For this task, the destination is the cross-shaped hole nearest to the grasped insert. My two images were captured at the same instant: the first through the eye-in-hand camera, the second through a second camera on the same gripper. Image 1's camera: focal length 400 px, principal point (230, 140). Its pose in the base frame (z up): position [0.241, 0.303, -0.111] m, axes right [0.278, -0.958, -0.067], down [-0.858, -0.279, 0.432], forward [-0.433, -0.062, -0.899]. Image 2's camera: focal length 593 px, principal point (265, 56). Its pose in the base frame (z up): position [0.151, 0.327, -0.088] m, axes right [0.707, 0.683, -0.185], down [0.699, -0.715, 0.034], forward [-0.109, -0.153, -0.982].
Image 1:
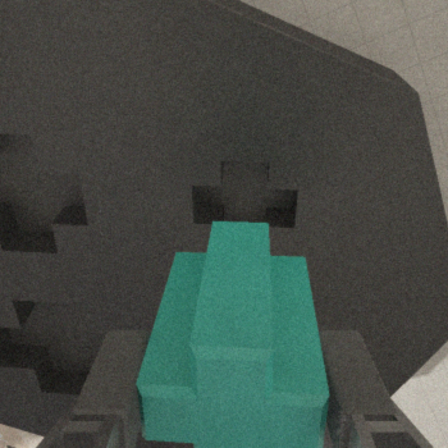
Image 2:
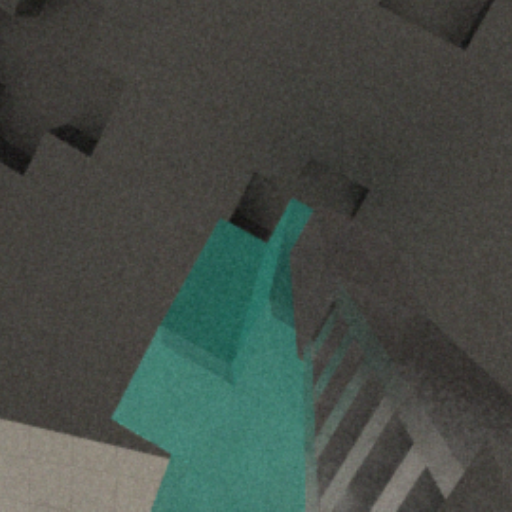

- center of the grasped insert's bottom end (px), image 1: (240, 273)
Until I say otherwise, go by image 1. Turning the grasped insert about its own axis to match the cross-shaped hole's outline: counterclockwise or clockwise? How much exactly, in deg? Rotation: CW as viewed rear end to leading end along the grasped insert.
clockwise, 0.6 deg
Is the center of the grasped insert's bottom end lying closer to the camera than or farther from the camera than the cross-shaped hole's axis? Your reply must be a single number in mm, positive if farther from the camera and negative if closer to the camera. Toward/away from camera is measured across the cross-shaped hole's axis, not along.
0.0
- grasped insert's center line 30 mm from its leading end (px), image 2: (263, 405)
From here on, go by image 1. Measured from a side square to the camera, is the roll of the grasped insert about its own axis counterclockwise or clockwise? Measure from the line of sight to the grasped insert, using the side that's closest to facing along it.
counterclockwise
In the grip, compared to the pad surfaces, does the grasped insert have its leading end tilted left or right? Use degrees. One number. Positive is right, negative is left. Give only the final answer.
+3.6
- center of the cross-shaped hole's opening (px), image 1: (244, 207)
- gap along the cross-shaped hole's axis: 28.4 mm
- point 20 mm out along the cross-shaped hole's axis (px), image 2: (291, 272)
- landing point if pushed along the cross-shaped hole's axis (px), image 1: (244, 207)
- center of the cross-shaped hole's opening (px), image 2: (304, 236)
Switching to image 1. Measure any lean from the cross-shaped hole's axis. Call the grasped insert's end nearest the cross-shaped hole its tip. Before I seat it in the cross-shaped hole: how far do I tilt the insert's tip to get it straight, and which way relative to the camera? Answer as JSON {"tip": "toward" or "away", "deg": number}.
{"tip": "toward", "deg": 4.6}
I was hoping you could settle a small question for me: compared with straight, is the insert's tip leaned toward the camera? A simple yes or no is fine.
No
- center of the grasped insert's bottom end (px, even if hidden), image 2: (284, 291)
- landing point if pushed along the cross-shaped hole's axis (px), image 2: (304, 236)
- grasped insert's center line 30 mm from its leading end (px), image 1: (233, 382)
